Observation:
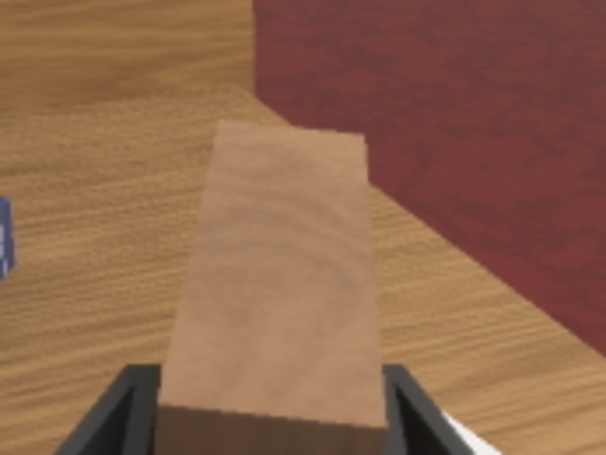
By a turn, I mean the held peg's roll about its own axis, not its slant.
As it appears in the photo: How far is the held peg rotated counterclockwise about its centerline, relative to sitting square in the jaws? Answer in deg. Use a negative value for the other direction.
-6
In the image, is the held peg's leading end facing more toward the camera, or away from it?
Away
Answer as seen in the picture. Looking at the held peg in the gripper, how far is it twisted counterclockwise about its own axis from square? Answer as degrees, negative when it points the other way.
-6
